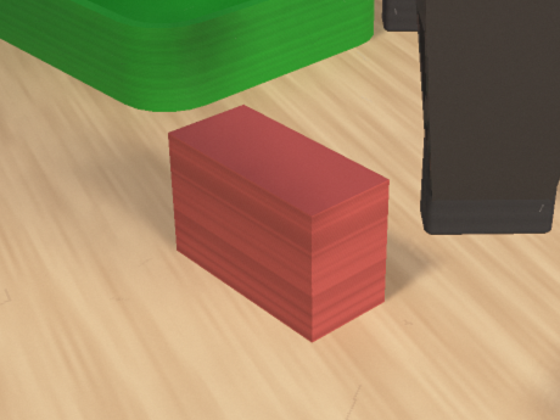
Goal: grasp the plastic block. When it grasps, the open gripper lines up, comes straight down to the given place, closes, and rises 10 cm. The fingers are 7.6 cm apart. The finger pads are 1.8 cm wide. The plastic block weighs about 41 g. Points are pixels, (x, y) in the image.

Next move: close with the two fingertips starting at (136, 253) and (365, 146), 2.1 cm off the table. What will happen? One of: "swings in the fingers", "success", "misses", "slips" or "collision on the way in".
success
